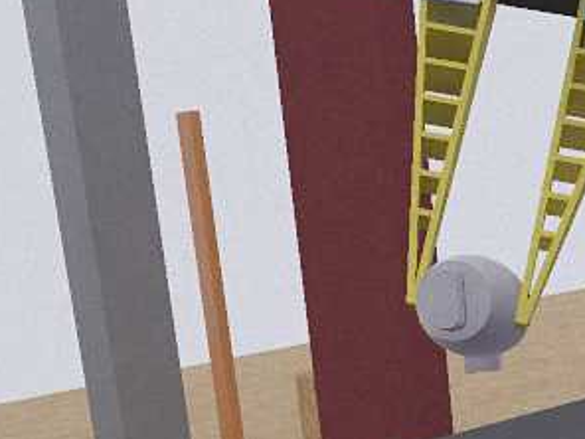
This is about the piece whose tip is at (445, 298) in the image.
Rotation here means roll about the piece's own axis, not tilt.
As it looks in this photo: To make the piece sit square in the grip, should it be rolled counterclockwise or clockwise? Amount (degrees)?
clockwise, 13°
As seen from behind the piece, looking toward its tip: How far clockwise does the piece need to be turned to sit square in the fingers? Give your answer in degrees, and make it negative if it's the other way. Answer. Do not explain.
-13
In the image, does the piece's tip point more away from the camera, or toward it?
toward
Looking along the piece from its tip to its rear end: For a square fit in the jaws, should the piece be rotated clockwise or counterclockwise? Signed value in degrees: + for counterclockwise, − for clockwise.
-13
